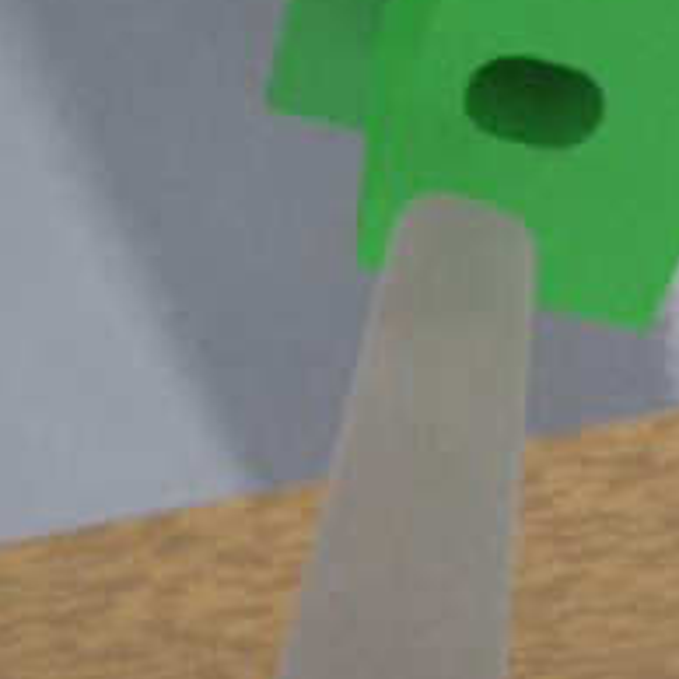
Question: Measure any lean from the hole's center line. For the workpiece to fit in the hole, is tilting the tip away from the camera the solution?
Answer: No
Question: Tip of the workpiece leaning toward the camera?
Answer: No
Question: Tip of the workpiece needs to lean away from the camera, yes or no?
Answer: No
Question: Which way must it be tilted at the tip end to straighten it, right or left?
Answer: left
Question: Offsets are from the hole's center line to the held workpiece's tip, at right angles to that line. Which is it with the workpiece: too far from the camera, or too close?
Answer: Too far from the camera, 9.5 mm.
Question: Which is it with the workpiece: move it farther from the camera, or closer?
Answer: Move it closer to the camera, 9.5 mm.
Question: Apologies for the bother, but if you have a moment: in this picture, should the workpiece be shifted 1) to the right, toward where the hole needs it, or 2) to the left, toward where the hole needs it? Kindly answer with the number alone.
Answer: 1
